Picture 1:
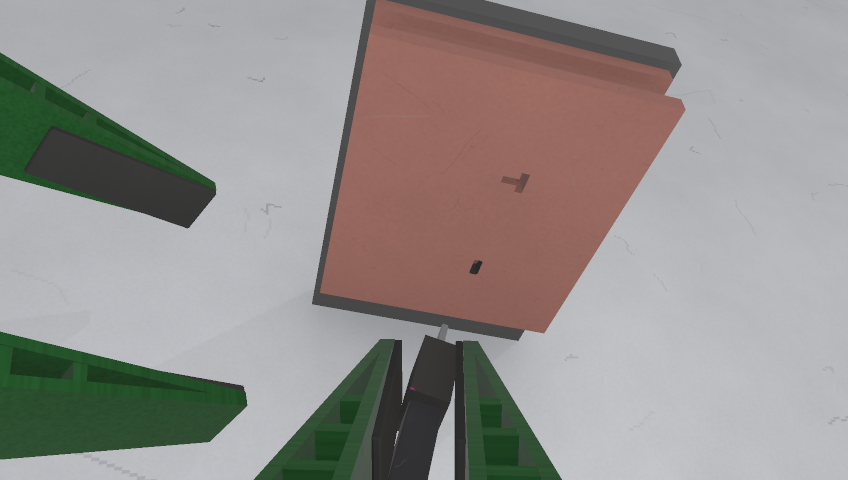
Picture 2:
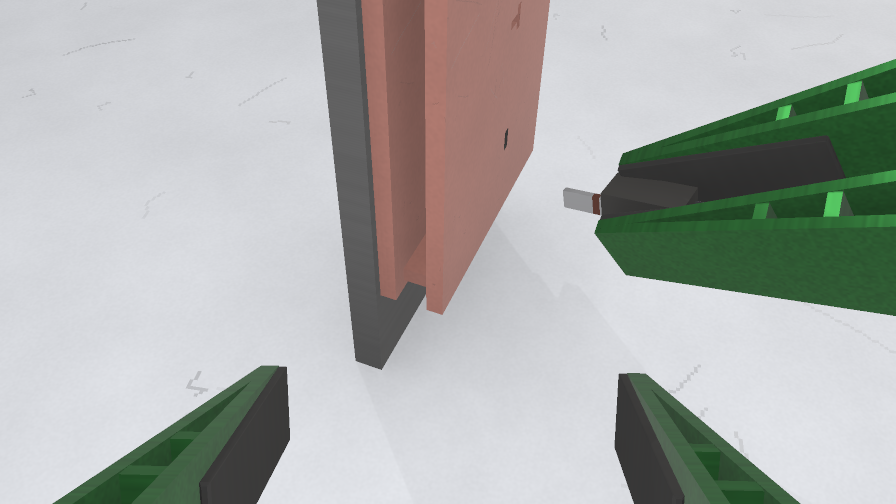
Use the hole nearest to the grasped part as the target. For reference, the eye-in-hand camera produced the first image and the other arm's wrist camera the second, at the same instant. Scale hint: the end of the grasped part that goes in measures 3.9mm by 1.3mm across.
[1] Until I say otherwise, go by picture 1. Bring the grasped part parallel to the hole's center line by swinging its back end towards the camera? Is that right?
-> no

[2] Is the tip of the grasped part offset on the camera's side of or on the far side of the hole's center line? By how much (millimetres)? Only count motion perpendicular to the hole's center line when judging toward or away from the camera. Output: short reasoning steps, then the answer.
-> Picture 1: tip at (442, 331), hole at (475, 267)
Picture 2: tip at (565, 197), hole at (506, 139)
Let g be the gap along the axis, d the offset away from picture 1's camera, and s the offset to the right in picture 1
s ≈ -6.8 mm
In picture 1 it looks 12.9 mm out along the axis: 0.74 g + 0.67 d + 0.02 s = 12.9
In picture 2 it looks 13.4 mm out along the axis: 0.97 g + 0.18 d + 0.14 s = 13.4
Solving: g = 14.1 mm, d = 3.9 mm
So: 3.9 mm to the far side

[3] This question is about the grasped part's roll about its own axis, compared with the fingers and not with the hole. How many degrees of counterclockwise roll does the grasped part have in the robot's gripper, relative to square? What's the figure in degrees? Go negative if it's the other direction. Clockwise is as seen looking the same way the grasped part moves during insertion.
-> -17

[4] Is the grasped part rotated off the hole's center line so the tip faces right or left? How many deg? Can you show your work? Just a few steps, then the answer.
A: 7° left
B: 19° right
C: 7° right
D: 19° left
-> Tip at (442, 331)
30 mm back along its center line: (414, 443)
If it were straight, that would be at (439, 473)
The difference has a component of 23.1 px left
At about 5.96 px/mm, that's 23.1 / 5.96 = 3.9 mm
Its back end leans asin(3.9 / 30) = 7° that way, so its tip points right
So: C
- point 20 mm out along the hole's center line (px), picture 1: (477, 344)
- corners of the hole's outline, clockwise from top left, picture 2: (508, 127), (506, 146), (503, 151), (505, 132)
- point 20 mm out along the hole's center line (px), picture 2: (608, 164)
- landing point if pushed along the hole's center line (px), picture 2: (494, 178)
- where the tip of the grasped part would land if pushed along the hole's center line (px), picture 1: (444, 279)
